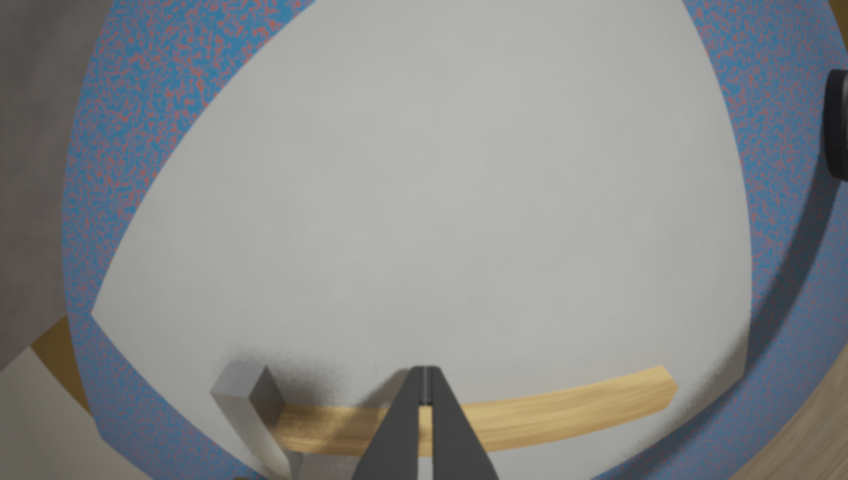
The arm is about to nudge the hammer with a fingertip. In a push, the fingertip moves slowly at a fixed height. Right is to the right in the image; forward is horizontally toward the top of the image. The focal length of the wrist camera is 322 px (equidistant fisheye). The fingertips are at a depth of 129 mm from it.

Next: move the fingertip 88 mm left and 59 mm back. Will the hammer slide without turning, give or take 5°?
Yes

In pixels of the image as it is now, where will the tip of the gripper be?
(274, 427)
